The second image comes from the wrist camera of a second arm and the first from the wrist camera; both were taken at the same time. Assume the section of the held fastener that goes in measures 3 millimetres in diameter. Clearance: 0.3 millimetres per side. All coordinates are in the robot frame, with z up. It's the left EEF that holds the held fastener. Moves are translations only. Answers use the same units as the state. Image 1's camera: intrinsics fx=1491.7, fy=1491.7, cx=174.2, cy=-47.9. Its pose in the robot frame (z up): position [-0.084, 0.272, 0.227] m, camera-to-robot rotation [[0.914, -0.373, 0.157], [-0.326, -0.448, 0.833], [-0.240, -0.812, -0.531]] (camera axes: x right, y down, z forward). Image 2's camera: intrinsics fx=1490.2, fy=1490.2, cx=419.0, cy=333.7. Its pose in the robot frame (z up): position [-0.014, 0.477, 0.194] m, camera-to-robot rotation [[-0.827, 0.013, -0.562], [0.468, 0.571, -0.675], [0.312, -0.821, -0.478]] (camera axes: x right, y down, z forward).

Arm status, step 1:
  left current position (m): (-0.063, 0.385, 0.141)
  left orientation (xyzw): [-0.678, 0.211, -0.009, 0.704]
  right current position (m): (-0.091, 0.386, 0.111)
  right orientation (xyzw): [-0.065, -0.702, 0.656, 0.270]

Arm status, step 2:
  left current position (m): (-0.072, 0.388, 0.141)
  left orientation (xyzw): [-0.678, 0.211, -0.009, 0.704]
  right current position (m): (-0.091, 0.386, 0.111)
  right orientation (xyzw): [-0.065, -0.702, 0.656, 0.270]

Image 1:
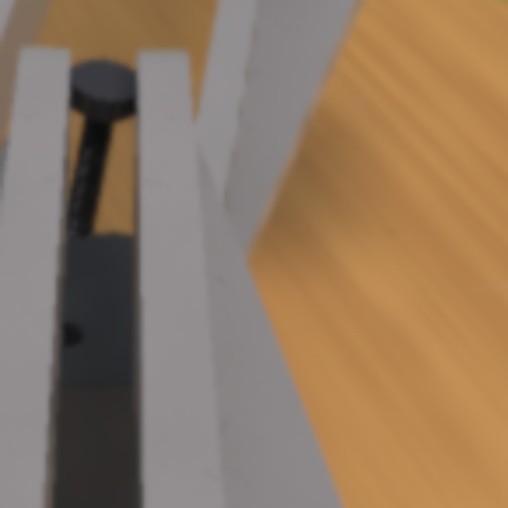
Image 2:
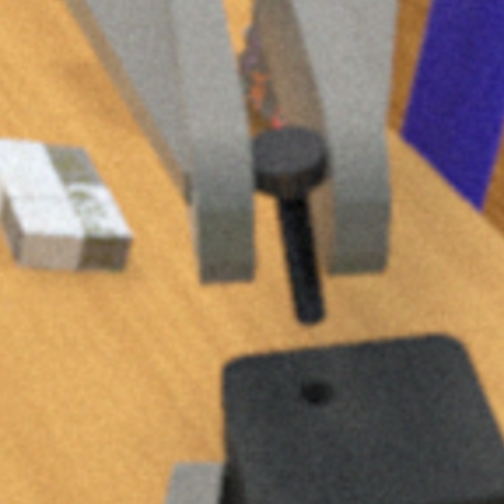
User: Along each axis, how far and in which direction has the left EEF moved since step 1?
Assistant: (-0.009, 0.003, 0.000)
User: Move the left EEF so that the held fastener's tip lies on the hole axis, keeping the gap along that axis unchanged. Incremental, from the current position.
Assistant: (-0.002, -0.002, 0.000)
